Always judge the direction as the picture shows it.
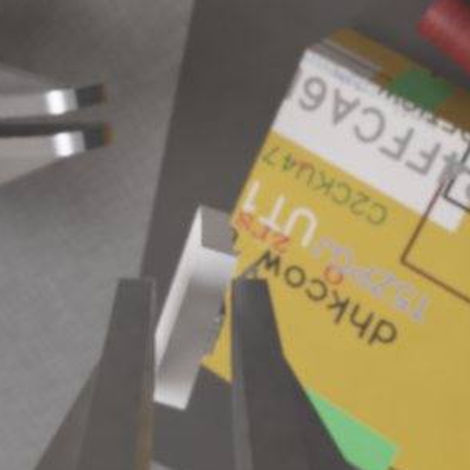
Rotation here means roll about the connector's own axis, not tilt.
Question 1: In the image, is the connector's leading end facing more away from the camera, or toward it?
Away
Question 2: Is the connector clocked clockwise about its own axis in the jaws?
Yes
